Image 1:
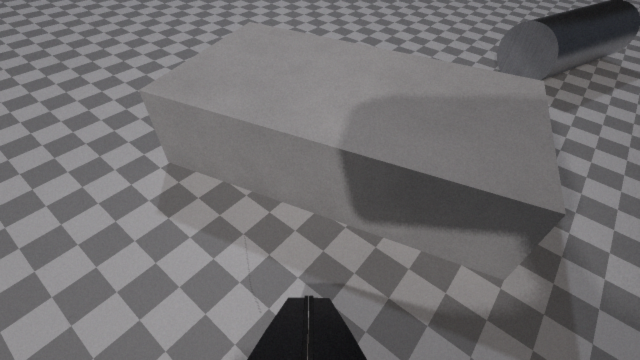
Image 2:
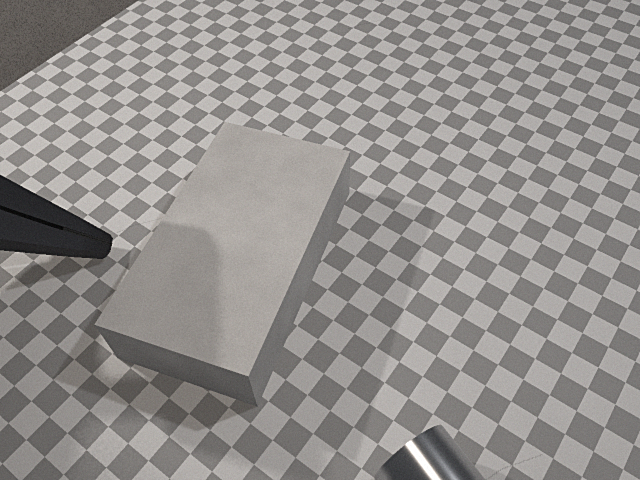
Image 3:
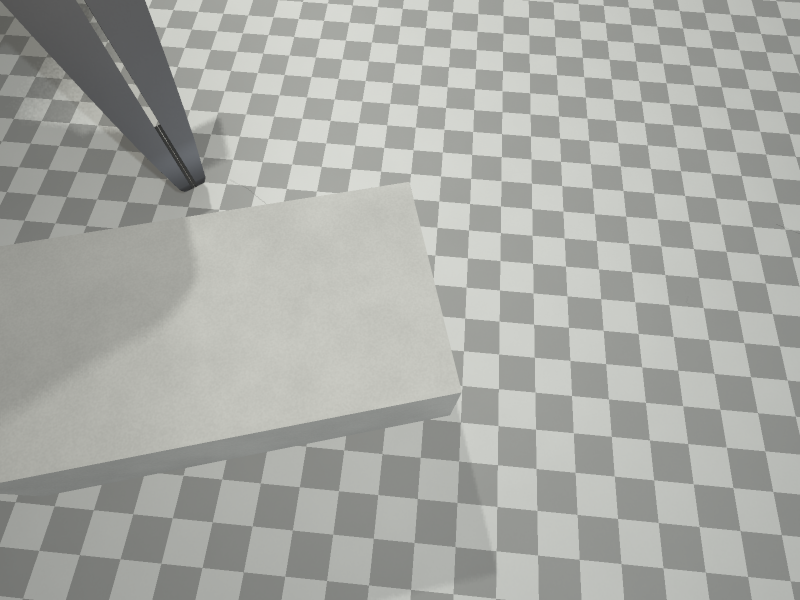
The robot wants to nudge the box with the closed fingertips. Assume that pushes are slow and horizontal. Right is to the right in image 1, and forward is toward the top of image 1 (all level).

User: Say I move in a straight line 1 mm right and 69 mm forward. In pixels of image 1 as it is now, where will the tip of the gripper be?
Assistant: (313, 161)

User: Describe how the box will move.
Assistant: It slides, and turns clockwise by about 10° (seen from above).
